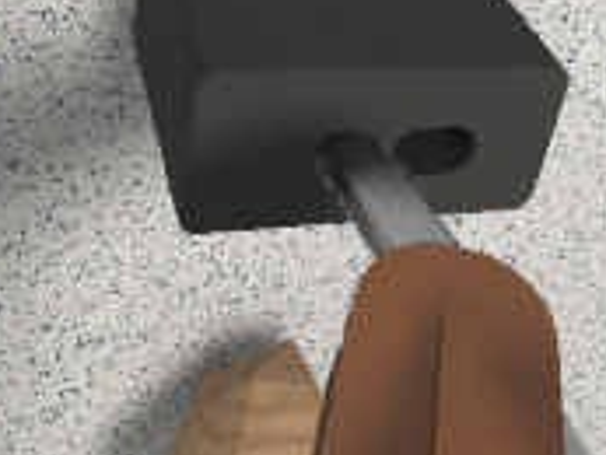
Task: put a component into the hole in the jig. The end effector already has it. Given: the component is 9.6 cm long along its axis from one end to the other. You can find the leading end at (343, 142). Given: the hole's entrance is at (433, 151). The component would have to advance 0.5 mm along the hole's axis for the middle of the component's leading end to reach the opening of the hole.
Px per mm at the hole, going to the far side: 4.8
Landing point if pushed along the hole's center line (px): (342, 140)
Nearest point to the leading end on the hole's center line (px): (434, 153)
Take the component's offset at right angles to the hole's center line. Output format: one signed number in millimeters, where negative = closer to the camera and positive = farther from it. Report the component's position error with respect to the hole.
-11
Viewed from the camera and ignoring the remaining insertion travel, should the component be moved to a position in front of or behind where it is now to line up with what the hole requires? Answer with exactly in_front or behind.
behind
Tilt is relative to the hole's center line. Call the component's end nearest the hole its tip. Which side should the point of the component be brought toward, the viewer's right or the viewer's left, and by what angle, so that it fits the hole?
The viewer's right, 6°
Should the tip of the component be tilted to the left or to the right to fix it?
The tip should be tilted to the right.
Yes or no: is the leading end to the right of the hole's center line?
No
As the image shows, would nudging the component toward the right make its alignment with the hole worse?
No
